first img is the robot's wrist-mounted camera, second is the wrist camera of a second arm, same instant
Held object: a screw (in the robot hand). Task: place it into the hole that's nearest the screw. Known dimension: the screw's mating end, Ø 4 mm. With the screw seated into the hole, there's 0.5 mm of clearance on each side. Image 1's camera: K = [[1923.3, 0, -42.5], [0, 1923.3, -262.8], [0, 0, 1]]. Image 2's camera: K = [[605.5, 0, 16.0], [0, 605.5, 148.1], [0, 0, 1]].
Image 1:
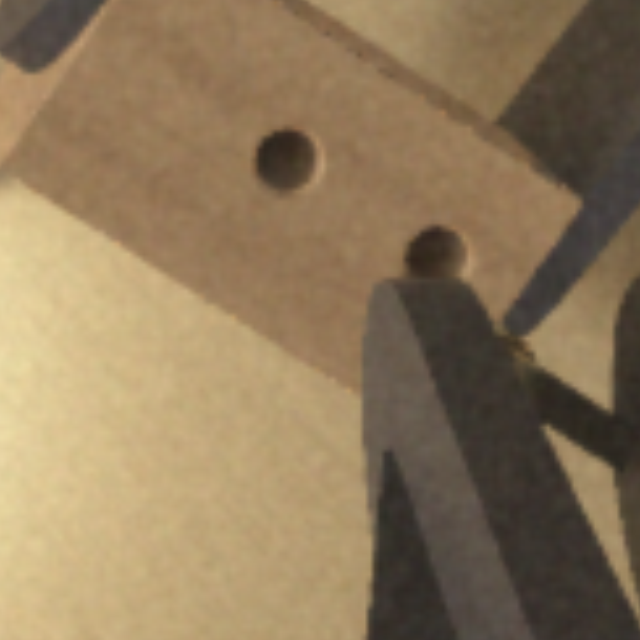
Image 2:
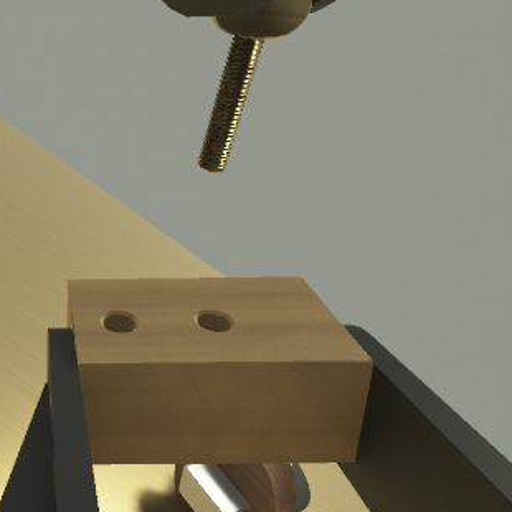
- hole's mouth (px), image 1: [288, 162]
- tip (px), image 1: [408, 304]
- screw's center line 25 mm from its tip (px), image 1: [536, 390]
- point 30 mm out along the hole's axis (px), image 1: [390, 315]
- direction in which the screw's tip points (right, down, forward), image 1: [-0.04, 0.11, 0.99]
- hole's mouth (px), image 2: [214, 320]
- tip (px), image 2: [210, 166]
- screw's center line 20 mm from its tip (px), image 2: [250, 31]
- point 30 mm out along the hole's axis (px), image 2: [230, 136]
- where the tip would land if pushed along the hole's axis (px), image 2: [198, 322]
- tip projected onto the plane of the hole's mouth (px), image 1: [317, 175]
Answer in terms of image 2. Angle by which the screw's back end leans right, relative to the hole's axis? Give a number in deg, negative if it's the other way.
10.0
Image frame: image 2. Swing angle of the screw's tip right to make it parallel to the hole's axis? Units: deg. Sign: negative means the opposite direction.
10.0
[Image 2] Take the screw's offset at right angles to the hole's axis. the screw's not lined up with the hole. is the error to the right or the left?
to the left
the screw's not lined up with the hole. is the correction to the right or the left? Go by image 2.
to the right
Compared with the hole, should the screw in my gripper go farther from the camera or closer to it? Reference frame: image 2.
It should go farther from the camera.
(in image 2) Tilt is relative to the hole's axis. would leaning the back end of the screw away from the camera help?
yes
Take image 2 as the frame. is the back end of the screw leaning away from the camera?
no
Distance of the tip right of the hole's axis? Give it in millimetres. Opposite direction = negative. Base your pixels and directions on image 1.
2
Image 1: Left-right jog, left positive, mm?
2 mm
